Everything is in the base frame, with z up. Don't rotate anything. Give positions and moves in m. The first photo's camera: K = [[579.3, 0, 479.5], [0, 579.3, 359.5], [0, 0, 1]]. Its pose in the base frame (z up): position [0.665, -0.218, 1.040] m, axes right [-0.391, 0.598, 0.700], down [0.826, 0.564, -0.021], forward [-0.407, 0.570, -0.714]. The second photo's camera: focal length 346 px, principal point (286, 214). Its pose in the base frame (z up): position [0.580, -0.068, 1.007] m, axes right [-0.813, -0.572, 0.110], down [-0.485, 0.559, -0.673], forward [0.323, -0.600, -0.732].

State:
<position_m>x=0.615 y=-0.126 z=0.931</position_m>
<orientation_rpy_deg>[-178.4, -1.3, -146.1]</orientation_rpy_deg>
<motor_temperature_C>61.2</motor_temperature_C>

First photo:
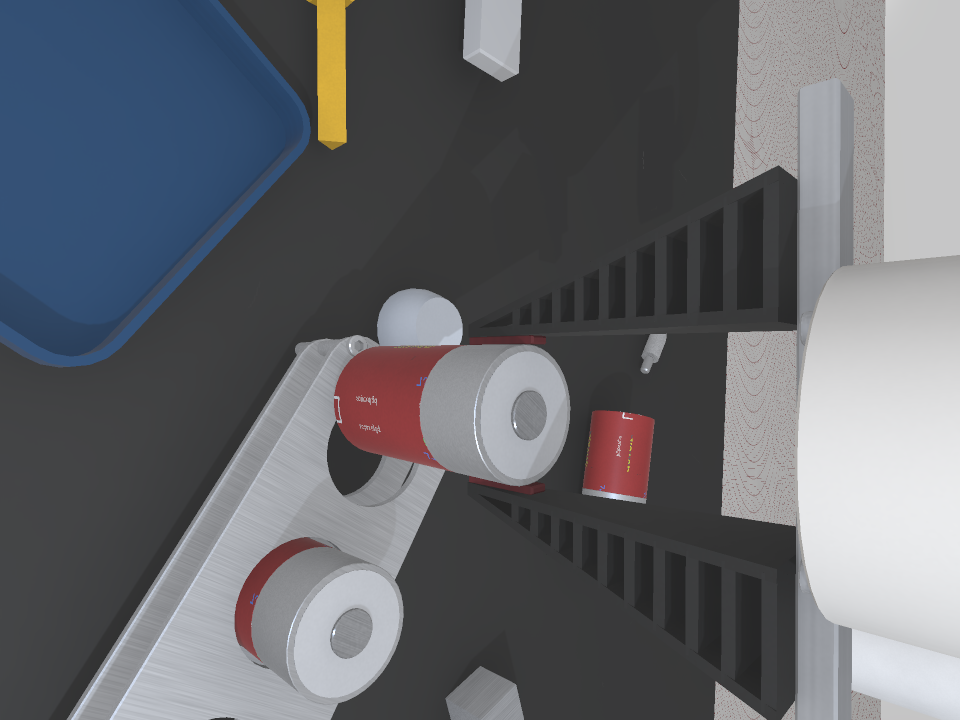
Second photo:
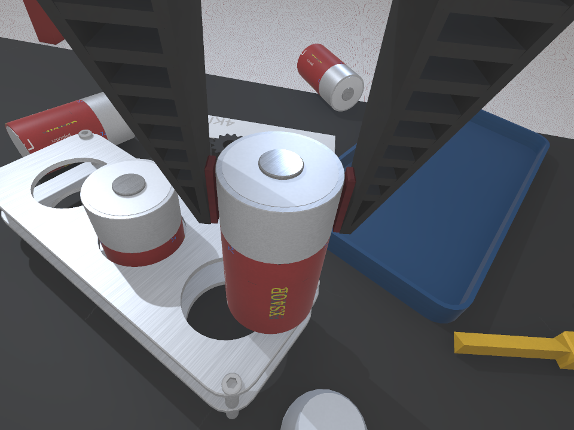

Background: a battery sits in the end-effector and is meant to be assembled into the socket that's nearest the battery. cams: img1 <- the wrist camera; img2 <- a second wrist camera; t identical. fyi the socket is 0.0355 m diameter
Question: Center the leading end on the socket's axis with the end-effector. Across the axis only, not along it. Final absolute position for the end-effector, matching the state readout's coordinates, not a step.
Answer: x=0.628 y=-0.117 z=0.931

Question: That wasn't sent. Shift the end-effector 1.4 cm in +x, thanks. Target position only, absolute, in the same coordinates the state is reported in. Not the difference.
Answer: x=0.629 y=-0.126 z=0.931

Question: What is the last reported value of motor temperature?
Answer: 61.2 C
